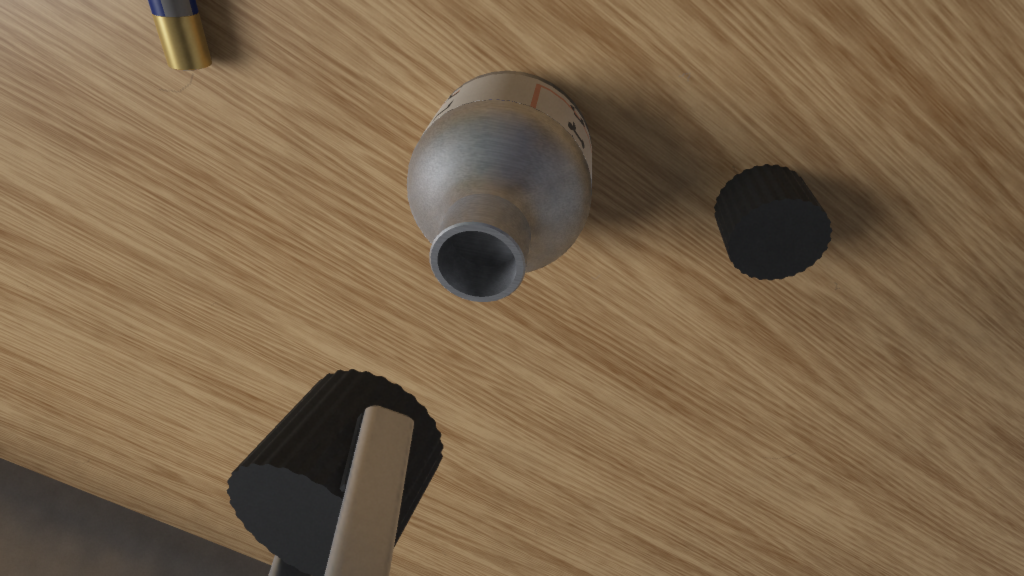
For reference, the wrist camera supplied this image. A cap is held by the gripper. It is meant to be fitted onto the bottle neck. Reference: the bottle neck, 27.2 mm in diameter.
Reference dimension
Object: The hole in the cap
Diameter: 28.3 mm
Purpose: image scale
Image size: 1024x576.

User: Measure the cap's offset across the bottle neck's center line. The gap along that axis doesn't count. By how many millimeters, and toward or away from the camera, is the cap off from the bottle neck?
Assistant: 19.7 mm away from the camera.
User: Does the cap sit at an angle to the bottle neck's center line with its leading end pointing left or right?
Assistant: right
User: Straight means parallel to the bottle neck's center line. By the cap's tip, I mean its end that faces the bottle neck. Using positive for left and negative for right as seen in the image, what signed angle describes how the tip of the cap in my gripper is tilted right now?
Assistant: -12°
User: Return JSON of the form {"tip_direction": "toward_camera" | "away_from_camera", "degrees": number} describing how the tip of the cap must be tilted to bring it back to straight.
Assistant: {"tip_direction": "toward_camera", "degrees": 2}
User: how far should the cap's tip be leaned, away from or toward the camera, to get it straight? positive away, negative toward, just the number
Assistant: -2°
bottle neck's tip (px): (476,265)
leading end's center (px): (376,427)
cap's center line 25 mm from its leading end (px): (309,519)
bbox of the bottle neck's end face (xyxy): [430, 224, 523, 301]
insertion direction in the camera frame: [0.12, -0.60, 0.79]
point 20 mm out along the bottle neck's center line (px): (462,311)
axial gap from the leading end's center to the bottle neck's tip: 45.7 mm
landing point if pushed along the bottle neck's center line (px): (425,303)
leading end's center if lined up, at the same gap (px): (438,389)
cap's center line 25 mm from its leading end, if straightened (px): (334,532)
